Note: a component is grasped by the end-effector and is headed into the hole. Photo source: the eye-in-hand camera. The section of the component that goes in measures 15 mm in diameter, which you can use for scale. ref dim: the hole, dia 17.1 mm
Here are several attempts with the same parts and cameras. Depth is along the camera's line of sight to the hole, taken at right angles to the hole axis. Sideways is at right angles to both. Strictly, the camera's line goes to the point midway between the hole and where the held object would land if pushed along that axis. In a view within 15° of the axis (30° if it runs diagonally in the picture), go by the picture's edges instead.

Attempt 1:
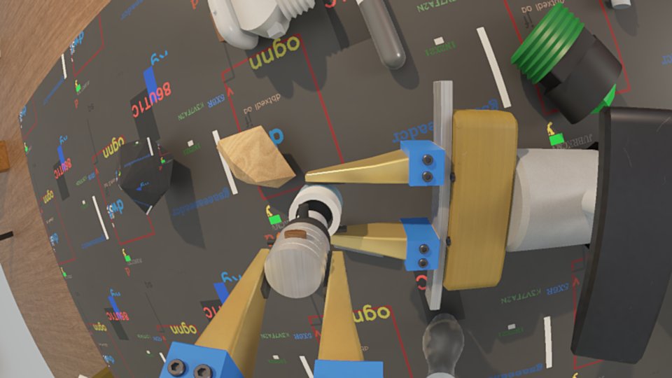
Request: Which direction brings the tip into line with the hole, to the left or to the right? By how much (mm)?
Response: 0.0 mm
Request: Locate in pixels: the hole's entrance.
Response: [314, 217]

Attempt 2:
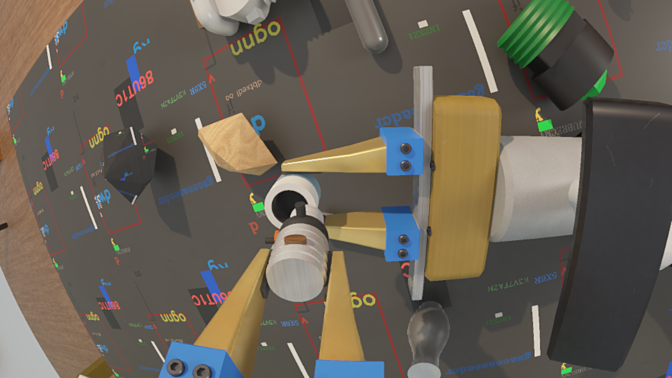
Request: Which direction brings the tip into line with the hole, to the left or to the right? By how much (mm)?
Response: Left, 9.2 mm
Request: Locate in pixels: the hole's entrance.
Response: [290, 208]

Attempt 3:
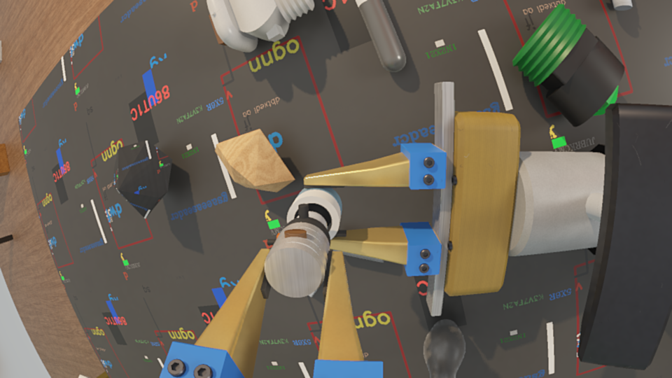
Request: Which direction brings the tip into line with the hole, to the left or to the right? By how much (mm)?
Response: 0.0 mm
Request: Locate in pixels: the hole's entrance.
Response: [312, 221]

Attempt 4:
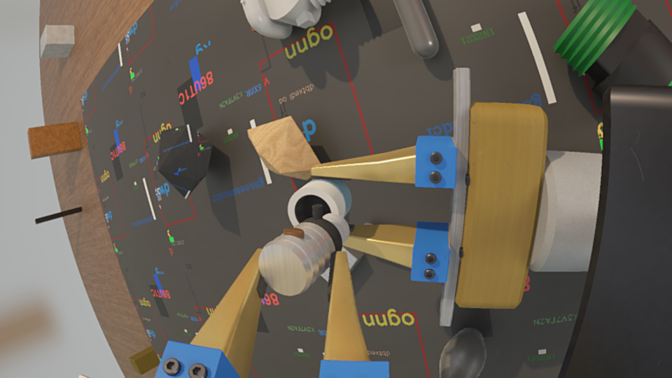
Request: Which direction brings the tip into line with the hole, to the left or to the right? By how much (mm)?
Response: Left, 11.2 mm
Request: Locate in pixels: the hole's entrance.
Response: [312, 213]

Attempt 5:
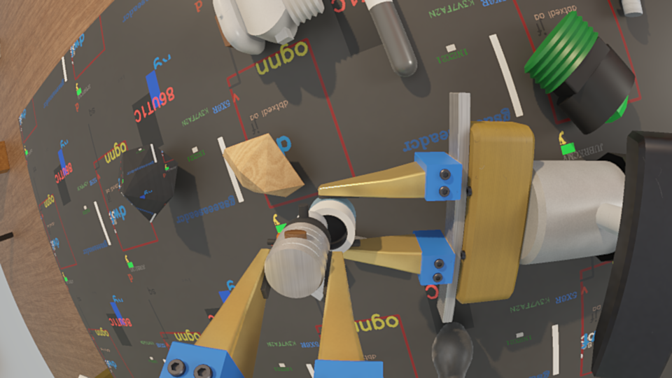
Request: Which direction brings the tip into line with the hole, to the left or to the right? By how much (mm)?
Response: Right, 8.5 mm
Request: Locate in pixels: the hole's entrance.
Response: [328, 232]
